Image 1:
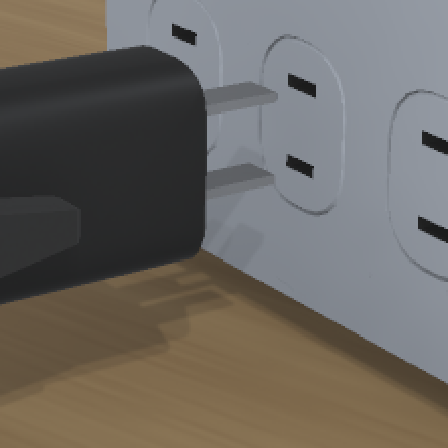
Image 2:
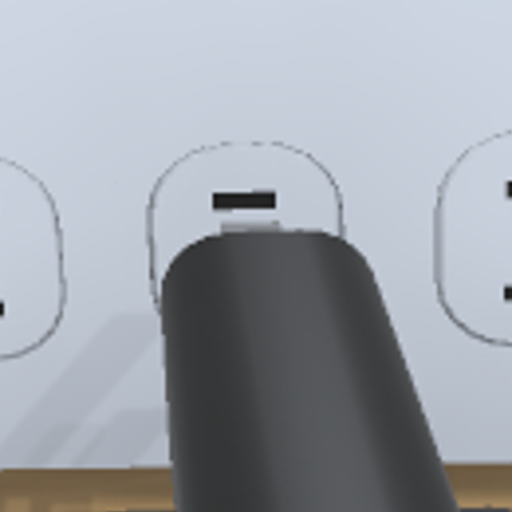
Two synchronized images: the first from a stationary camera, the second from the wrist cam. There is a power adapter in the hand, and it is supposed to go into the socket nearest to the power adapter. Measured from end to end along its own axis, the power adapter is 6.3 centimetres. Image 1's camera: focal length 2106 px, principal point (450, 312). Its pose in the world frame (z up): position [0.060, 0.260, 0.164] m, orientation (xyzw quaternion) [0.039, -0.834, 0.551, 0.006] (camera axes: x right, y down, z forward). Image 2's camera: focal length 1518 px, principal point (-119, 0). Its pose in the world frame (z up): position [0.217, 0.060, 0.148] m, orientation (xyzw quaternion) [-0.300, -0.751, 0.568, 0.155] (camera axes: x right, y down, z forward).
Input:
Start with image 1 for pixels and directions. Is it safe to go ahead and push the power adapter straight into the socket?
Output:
Yes. It's lined up and straight, so push it straight in.
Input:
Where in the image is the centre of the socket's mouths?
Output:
(300, 126)
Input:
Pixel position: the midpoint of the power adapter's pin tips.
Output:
(264, 132)
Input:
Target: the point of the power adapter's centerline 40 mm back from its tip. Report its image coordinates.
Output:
(25, 181)
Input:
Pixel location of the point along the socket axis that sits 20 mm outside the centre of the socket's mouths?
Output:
(189, 149)
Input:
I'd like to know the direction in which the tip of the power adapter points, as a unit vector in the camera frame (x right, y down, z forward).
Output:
[0.76, -0.22, 0.61]
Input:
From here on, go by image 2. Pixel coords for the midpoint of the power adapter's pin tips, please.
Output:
(251, 279)
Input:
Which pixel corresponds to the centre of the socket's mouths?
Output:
(245, 251)
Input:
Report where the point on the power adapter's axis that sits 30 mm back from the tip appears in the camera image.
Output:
(285, 443)
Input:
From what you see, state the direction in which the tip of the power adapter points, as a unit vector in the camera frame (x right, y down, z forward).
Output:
[0.13, -0.32, 0.94]
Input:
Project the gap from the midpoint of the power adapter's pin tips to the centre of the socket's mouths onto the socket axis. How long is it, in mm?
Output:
6.7 mm
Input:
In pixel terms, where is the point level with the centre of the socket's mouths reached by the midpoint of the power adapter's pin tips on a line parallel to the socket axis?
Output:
(245, 250)
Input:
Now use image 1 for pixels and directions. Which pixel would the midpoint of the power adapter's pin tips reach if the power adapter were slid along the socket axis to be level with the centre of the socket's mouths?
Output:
(300, 125)
